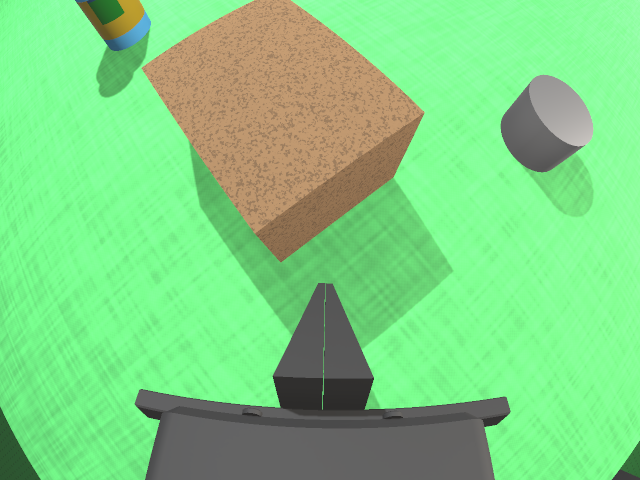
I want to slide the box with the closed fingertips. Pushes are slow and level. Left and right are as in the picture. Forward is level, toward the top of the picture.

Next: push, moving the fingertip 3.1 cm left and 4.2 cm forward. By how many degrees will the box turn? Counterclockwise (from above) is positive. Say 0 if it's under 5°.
-13

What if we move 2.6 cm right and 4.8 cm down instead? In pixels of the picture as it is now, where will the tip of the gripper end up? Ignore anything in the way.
(376, 300)

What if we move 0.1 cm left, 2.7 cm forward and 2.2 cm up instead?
(320, 204)

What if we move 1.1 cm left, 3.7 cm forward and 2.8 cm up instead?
(288, 170)

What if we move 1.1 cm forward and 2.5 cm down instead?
(324, 275)
